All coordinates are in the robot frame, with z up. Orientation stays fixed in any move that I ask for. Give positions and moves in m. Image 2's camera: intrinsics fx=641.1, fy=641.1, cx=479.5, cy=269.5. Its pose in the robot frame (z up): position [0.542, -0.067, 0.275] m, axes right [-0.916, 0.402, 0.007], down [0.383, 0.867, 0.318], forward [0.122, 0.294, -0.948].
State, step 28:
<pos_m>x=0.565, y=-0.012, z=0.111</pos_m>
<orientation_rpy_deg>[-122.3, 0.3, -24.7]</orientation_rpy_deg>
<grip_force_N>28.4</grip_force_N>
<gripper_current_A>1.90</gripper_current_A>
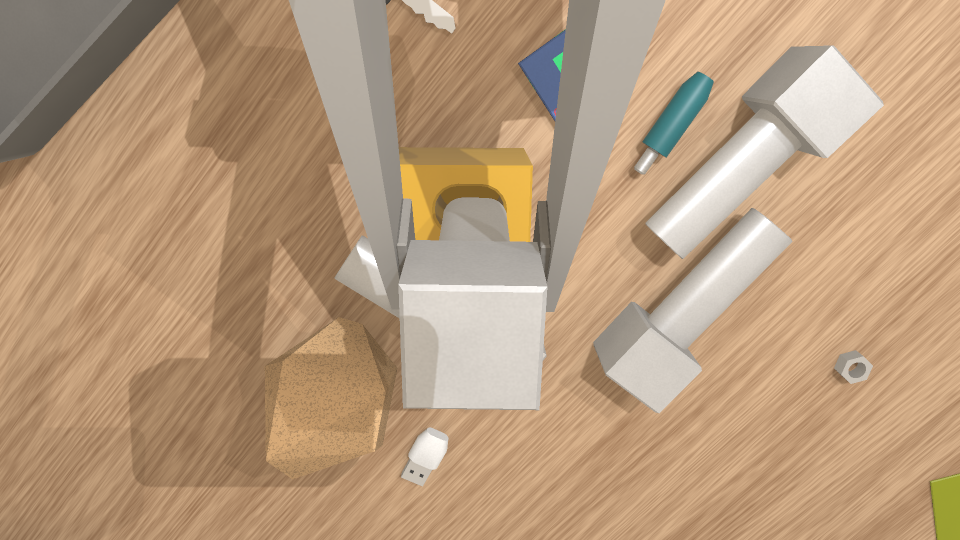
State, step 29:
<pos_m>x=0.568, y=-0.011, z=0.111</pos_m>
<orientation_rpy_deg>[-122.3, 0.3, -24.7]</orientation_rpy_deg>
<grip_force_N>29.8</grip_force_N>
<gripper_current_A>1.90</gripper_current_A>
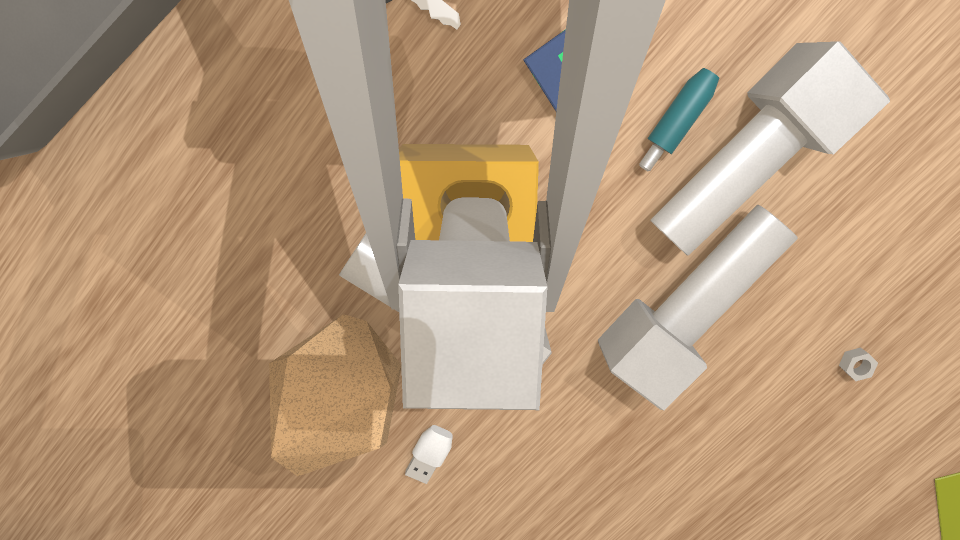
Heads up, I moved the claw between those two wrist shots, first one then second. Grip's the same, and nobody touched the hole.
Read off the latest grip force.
29.8 N
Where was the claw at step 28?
x=0.565, y=-0.012, z=0.111
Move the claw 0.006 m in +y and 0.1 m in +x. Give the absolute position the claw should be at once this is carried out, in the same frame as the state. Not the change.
x=0.668, y=-0.005, z=0.111
